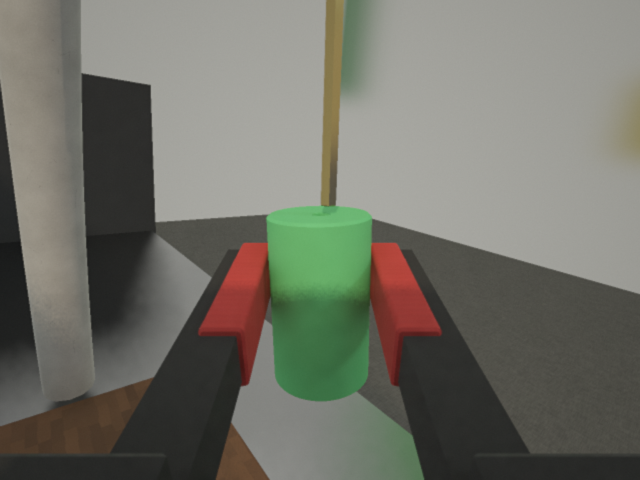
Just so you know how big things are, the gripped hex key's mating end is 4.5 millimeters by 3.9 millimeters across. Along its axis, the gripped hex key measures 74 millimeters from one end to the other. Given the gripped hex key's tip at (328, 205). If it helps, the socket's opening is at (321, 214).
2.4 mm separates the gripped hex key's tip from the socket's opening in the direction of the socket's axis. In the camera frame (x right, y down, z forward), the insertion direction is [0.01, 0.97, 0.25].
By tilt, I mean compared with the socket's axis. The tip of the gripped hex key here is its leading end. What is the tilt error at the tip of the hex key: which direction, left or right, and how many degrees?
Left, 2°
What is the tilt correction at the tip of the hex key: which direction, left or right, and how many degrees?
Right, 2°
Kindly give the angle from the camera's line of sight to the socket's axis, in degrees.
80
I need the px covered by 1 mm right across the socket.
3.8
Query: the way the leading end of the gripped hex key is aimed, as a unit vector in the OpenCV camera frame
[-0.03, 0.96, 0.27]
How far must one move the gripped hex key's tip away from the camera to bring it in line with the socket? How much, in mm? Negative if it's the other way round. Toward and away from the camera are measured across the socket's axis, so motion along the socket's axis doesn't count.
0.9
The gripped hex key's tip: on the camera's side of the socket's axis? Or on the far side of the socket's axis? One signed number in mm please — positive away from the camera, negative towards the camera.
-0.9
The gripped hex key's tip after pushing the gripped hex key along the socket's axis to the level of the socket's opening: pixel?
(328, 214)
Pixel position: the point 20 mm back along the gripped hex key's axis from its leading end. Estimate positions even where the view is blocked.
(330, 123)
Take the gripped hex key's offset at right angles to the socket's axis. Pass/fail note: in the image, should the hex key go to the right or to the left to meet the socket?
To the left
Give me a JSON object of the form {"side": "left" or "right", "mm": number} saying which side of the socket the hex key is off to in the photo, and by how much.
{"side": "right", "mm": 1.8}
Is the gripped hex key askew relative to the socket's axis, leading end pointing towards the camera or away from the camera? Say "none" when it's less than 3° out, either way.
none
